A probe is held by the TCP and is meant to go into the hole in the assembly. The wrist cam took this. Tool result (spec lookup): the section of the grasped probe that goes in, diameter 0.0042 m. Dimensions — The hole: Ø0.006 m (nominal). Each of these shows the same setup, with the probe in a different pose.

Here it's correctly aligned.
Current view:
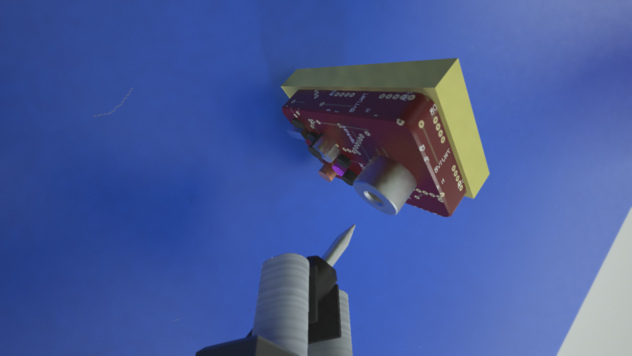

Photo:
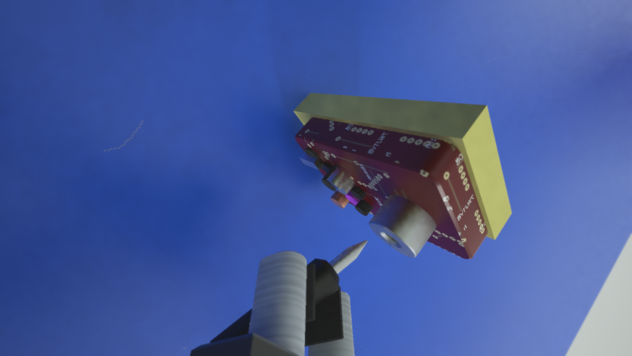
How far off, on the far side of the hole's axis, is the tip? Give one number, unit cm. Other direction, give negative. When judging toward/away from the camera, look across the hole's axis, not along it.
0.2
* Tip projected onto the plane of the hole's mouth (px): [374, 230]
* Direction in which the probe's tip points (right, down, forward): [0.79, -0.54, 0.30]

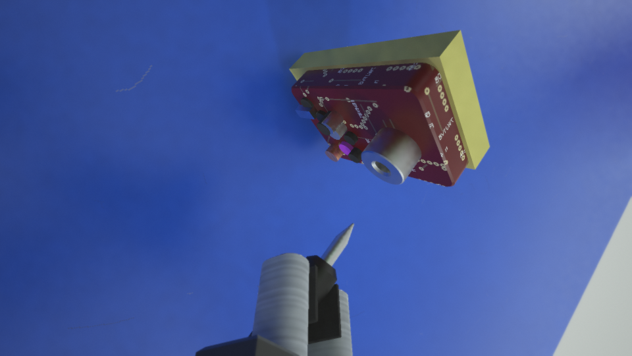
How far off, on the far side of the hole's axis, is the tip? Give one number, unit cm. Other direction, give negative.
-0.2
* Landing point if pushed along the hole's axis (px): [391, 172]
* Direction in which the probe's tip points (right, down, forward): [0.60, -0.76, 0.24]

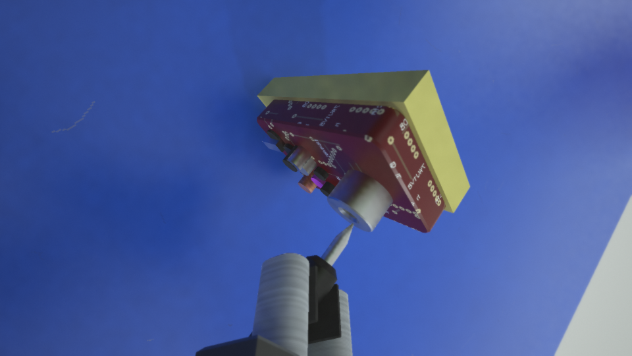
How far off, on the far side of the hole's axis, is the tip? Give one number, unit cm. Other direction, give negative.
0.3
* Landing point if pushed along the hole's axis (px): [354, 222]
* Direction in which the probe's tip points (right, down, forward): [0.60, -0.76, 0.26]

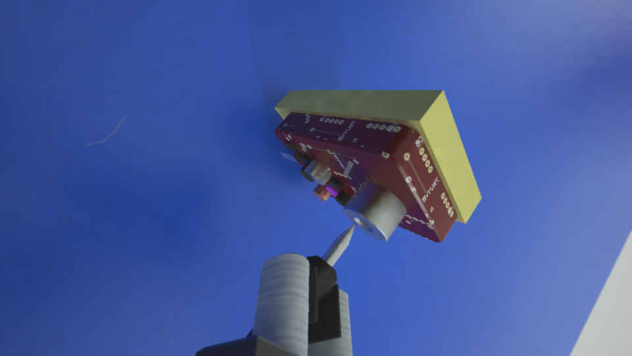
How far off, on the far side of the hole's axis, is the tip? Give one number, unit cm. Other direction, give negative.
-0.2
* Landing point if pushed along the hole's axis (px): [358, 219]
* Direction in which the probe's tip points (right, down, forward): [0.62, -0.75, 0.25]

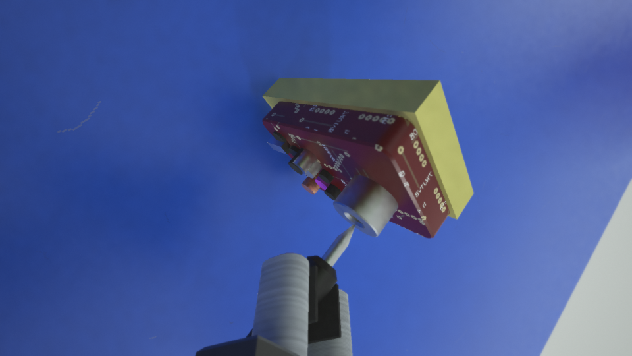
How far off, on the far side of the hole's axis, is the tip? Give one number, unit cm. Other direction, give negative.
0.1
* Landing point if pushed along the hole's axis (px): [356, 222]
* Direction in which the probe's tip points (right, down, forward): [0.62, -0.75, 0.25]
